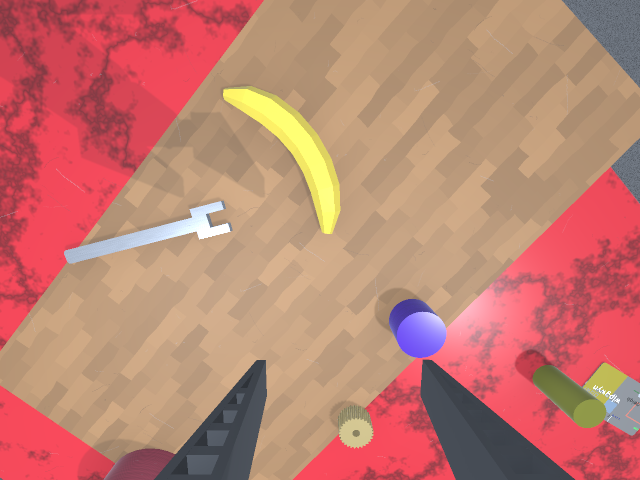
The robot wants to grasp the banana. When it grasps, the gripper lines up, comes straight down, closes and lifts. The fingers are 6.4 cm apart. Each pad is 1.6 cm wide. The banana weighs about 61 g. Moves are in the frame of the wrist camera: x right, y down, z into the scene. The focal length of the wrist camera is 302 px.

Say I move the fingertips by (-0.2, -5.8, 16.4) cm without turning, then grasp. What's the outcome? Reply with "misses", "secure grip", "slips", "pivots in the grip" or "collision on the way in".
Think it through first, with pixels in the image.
Open fingertips: (294, 238) and (361, 238)
Their height above the table: 0.7 cm
Way in: clear.
The fingers overlap it by 0.3 cm from their tips.
They meet a corner or a slope.
That's too steep for friction to hold.
Answer: slips

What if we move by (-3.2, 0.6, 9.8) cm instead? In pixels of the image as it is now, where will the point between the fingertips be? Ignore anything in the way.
(290, 325)

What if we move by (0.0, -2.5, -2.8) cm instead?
(350, 340)

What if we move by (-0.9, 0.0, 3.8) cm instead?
(321, 345)
